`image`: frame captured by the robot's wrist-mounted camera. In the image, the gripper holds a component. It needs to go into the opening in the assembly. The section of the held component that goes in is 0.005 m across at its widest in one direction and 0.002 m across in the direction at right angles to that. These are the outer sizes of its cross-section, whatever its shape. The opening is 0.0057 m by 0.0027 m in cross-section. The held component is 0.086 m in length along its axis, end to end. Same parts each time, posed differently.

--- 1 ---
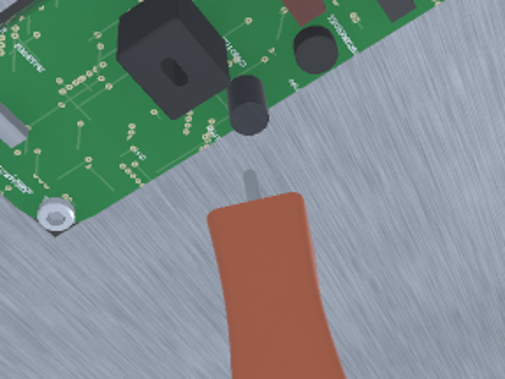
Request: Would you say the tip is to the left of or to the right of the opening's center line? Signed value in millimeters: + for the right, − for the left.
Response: 9.8
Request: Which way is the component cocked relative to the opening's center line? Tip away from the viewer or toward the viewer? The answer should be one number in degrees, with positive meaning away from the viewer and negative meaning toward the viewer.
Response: 0.4
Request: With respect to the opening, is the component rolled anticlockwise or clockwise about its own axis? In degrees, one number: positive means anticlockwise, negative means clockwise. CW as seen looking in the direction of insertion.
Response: -23.4
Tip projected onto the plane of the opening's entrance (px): (237, 83)

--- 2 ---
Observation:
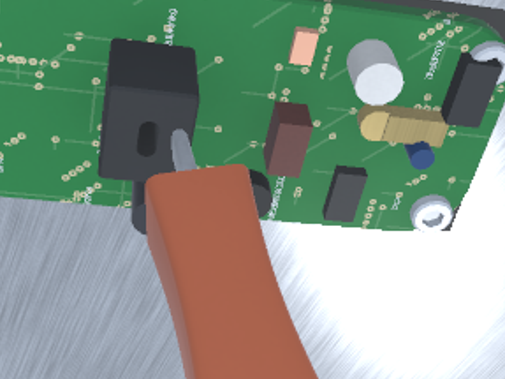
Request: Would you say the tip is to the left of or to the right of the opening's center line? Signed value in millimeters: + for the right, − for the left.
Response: 4.0
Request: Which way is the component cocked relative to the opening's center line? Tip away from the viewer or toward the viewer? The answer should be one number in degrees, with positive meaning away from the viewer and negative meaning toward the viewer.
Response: -7.0
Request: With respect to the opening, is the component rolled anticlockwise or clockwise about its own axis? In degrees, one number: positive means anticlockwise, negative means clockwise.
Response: 9.0
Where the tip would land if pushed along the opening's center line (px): (177, 124)

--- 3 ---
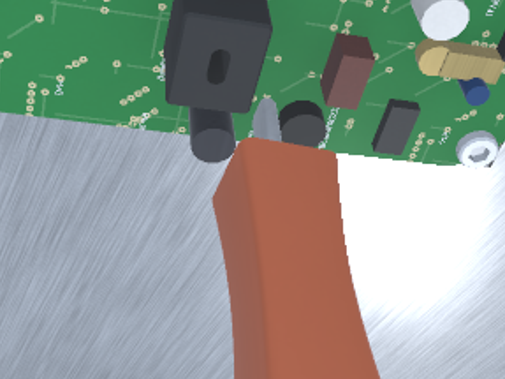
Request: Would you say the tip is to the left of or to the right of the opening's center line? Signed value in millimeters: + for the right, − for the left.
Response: 5.1
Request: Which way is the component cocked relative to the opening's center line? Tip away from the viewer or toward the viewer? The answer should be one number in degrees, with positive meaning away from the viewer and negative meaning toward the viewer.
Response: -6.5
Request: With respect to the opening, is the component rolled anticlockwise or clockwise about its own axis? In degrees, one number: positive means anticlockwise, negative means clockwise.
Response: -5.5
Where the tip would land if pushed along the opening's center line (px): (256, 66)

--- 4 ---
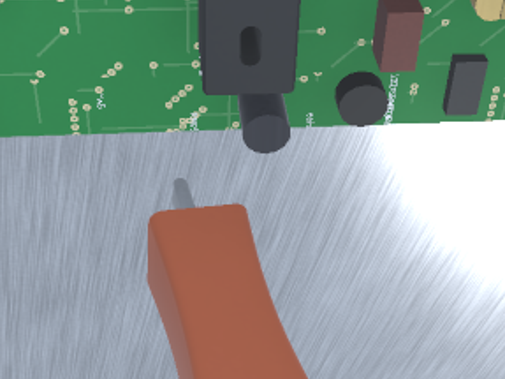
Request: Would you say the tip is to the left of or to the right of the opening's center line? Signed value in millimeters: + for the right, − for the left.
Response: -11.2
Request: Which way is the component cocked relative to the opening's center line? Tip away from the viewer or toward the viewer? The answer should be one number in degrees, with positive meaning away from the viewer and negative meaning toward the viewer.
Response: 2.3
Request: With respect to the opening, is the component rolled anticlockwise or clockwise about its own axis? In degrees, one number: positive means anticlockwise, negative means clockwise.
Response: -3.5
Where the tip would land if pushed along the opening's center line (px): (178, 177)

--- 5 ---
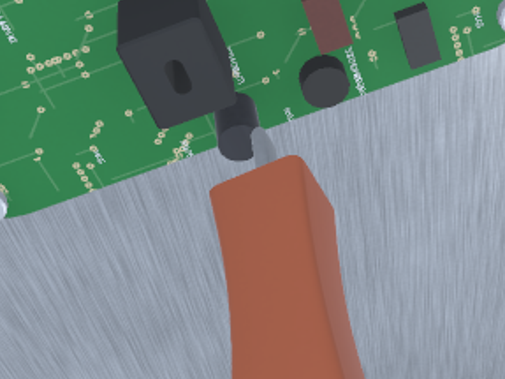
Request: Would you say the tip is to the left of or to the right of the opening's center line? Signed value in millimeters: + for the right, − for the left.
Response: 10.1
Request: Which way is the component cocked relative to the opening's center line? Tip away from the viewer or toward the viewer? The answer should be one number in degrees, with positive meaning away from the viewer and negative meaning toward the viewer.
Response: -5.1
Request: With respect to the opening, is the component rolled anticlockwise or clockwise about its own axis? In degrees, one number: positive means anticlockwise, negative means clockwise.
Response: 6.2
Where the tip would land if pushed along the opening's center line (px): (255, 98)

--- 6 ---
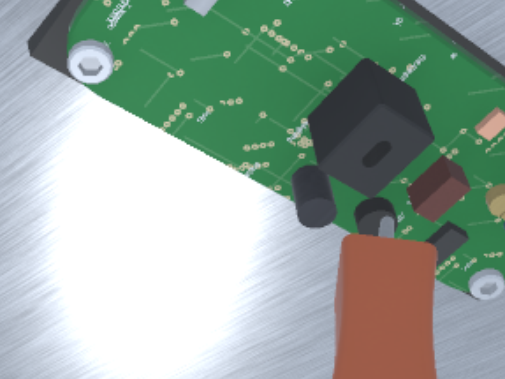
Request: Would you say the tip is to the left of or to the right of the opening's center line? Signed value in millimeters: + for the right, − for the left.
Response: -1.8
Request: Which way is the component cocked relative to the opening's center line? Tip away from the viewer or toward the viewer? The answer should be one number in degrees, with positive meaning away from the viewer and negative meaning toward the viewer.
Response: 13.6
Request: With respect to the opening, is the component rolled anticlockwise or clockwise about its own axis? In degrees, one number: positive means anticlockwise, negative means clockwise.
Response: 35.0
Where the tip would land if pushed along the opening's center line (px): (366, 162)

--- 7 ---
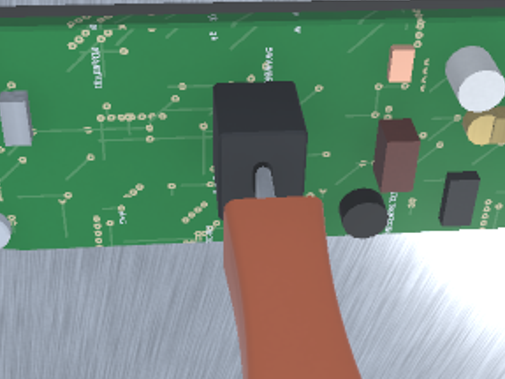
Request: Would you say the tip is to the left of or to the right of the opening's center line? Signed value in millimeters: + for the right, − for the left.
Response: 0.0
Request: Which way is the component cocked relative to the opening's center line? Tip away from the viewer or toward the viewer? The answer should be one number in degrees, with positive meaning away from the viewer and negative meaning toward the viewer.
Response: 0.0
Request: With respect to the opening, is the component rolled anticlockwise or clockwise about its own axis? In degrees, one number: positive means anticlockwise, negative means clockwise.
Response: 0.0
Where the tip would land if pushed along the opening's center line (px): (262, 178)

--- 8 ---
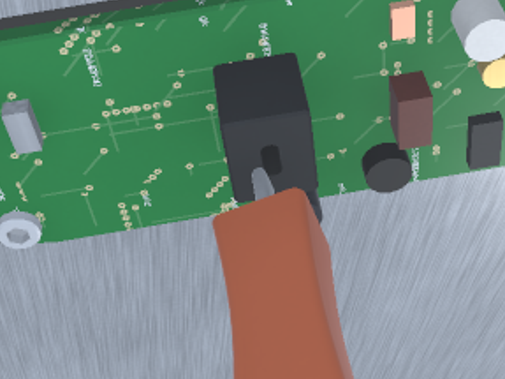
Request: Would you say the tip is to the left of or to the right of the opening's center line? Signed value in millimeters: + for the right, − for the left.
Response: -1.7
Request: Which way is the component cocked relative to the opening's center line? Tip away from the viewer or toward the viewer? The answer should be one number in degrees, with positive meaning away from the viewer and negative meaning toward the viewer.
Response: 6.8
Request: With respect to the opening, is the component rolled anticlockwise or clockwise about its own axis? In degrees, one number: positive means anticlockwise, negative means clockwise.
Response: 13.0
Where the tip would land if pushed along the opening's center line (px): (262, 177)
